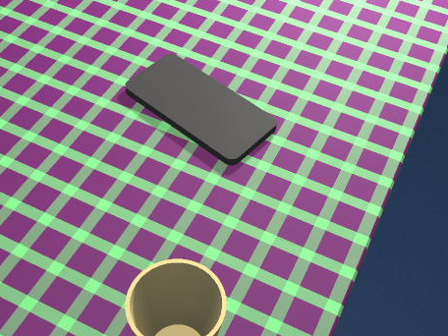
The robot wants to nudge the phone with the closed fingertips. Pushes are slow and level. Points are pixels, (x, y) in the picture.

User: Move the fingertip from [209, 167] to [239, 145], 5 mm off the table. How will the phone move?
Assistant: It slides, and turns counterclockwise by about 15° (seen from above).
